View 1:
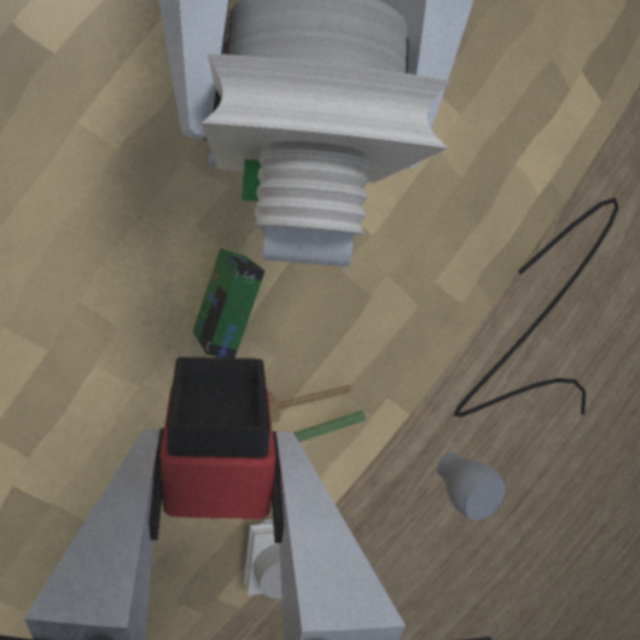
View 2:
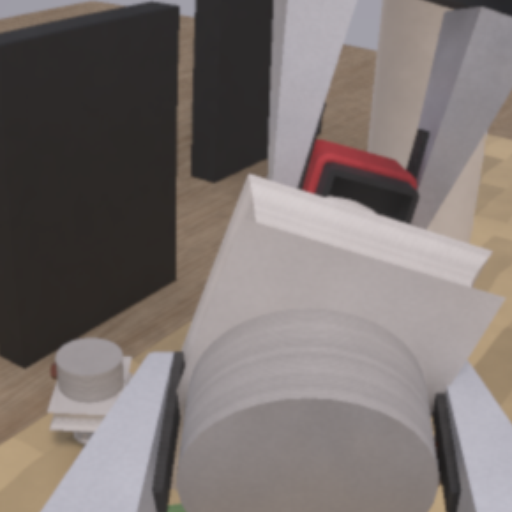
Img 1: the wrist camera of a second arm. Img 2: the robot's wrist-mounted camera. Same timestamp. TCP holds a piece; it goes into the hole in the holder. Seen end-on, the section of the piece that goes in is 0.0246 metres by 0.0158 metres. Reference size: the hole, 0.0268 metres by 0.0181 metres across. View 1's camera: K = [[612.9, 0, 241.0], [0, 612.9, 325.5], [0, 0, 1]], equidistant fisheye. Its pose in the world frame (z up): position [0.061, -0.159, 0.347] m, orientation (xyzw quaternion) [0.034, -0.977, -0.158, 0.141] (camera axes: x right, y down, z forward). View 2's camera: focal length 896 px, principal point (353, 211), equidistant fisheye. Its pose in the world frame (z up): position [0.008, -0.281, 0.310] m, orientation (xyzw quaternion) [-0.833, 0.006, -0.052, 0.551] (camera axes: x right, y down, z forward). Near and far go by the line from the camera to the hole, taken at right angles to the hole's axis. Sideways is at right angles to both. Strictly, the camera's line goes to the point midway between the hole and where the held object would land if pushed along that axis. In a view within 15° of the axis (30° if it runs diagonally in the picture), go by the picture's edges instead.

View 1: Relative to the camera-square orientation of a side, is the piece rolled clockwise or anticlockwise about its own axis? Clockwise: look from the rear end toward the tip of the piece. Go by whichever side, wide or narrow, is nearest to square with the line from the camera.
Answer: anticlockwise
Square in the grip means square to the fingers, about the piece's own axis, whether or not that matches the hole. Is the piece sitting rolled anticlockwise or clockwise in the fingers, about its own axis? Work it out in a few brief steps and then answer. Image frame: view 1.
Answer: Across its tip, its midline runs from (263, 258) to (338, 265)
Square in the fingers, that would run from (266, 259) to (334, 264)
So it's rolled about 20° clockwise
Answer: clockwise
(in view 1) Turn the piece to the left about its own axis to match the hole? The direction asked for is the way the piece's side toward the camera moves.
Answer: no
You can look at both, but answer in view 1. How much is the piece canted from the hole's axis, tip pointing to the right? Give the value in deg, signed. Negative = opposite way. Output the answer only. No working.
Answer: -2
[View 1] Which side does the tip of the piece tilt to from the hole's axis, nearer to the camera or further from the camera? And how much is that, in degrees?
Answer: 18° nearer
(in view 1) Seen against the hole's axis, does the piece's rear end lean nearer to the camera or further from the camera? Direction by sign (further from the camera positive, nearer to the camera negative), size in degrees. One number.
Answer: 18
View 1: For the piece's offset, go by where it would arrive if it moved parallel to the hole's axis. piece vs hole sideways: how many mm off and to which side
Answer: 15.6 mm, right
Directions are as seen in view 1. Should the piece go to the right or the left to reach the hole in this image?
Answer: The left
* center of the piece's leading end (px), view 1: (301, 261)
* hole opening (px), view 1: (219, 389)
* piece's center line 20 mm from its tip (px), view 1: (308, 162)
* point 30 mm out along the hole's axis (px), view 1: (222, 260)
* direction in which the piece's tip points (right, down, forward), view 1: [-0.08, 0.99, 0.13]
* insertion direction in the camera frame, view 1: [-0.04, 0.90, 0.43]
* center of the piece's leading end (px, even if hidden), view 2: (307, 275)
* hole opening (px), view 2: (355, 243)
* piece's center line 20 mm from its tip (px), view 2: (307, 349)
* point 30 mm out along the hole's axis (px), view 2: (386, 295)
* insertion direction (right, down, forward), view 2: [-0.18, -0.29, 0.94]
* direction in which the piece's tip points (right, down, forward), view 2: [-0.04, -0.55, 0.84]
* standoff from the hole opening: 30.3 mm
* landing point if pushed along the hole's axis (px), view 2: (288, 225)
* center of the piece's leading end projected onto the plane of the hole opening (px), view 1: (290, 392)
